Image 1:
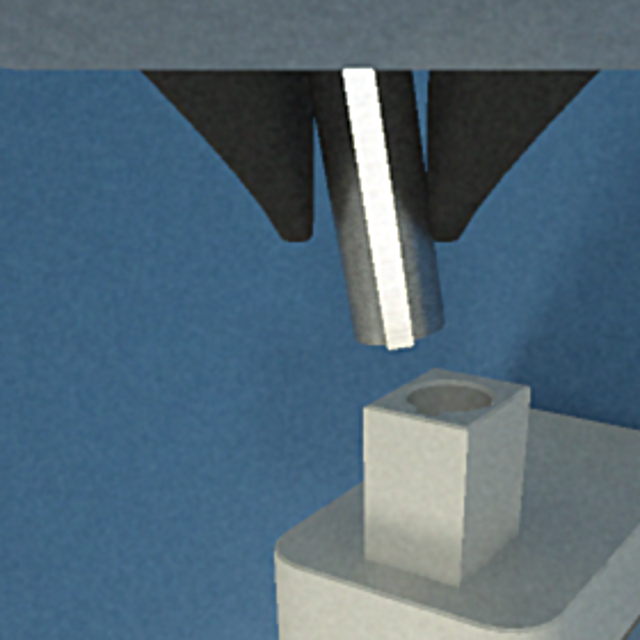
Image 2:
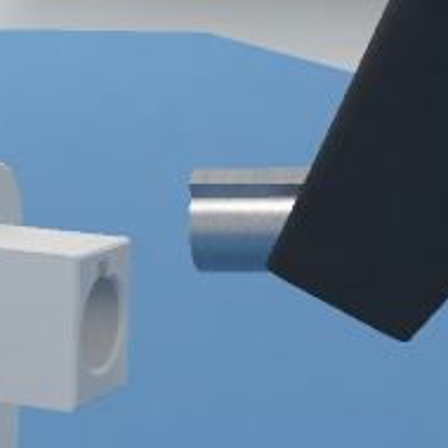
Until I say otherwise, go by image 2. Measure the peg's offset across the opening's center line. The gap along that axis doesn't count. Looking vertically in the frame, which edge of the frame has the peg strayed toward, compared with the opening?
The top edge
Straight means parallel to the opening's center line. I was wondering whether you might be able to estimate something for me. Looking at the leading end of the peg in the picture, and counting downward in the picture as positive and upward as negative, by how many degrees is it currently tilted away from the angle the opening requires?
+6°
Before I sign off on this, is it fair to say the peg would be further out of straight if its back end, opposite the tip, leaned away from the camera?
Yes
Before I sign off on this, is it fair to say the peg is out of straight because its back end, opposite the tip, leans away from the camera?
Yes
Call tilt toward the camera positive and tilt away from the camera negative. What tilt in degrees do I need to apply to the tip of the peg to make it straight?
-8°
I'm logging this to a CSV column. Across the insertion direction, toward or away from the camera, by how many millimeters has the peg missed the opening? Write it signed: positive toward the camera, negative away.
2.3
